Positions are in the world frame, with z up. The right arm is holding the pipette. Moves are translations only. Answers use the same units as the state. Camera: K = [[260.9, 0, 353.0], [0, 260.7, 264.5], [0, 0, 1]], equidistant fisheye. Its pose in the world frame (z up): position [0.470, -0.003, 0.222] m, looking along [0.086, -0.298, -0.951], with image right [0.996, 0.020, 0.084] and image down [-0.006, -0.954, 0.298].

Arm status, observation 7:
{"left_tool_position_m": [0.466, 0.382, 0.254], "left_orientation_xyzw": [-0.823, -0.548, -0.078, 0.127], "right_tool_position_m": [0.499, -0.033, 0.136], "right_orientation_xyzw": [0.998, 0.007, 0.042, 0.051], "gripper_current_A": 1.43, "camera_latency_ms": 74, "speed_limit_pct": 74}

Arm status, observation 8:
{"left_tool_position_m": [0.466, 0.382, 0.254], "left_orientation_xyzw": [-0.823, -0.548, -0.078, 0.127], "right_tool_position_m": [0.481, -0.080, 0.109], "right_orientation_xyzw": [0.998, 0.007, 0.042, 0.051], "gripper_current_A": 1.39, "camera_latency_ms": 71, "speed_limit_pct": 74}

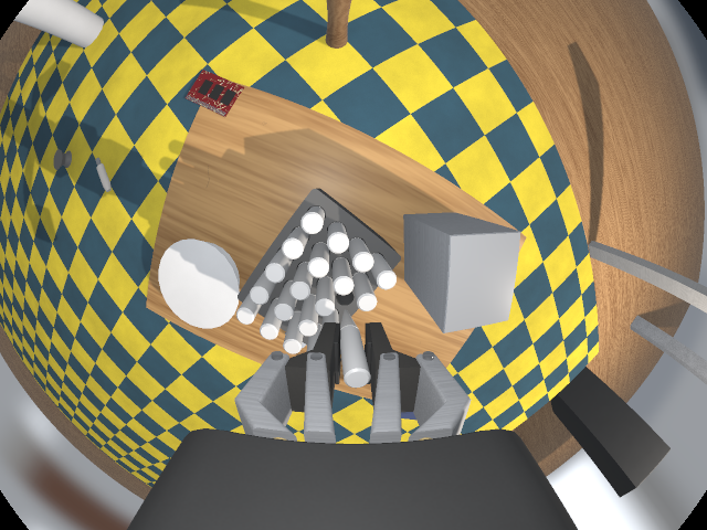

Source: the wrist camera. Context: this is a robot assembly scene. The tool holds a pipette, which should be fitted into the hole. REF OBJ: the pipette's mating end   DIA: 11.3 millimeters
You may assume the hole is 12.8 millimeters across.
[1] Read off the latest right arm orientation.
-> [0.998, 0.007, 0.042, 0.051]
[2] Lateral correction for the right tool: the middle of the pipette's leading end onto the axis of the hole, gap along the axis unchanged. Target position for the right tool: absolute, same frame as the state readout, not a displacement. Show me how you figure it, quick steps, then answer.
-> Now at [0.481, -0.080, 0.109]
Move by [0.001, 0.000, 0.000]
x: 0.481 + 0.001 = 0.482
y: -0.080 + 0.000 = -0.080
z: 0.109 + 0.000 = 0.109
=> [0.482, -0.080, 0.109]
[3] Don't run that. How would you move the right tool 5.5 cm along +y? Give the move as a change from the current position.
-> [0.000, 0.055, 0.000]
